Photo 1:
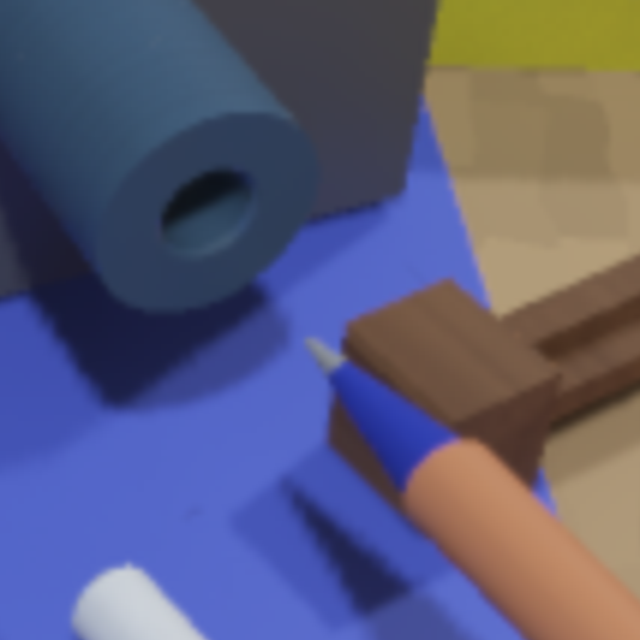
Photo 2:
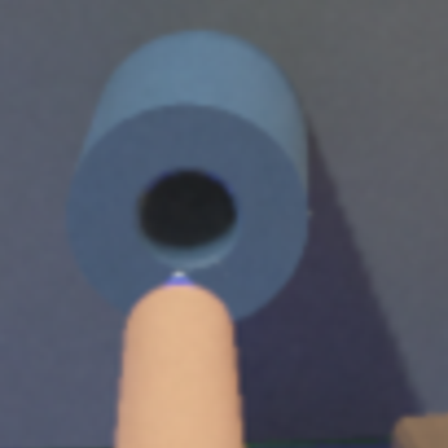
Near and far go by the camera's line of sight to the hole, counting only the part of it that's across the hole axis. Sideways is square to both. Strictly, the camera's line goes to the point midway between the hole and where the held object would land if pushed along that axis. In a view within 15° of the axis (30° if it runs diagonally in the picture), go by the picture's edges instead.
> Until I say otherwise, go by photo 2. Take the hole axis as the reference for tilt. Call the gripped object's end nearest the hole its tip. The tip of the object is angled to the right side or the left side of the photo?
It is angled to the left side.

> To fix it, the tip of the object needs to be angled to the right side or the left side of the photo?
It needs to be angled to the right side.

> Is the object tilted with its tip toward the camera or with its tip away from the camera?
It's tilted 5° with its tip away from the camera.
